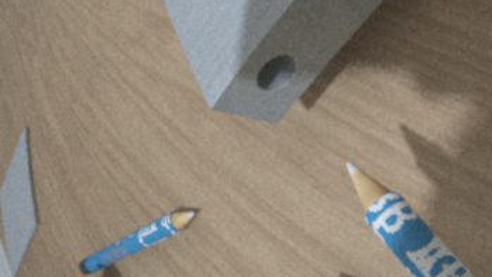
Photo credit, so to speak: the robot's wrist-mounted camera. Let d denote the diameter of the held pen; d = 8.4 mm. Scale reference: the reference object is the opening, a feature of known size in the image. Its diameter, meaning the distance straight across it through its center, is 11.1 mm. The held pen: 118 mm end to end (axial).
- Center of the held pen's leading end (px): (348, 163)
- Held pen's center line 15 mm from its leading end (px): (393, 219)
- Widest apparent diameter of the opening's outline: 44 px
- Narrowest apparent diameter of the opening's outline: 28 px
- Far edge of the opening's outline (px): (285, 85)
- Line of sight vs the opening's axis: 51°
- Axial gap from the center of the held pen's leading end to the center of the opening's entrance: 0.033 m
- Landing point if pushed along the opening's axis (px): (274, 58)

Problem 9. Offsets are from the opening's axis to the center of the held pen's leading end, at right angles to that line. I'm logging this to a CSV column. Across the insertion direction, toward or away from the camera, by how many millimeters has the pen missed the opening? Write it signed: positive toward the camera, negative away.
5
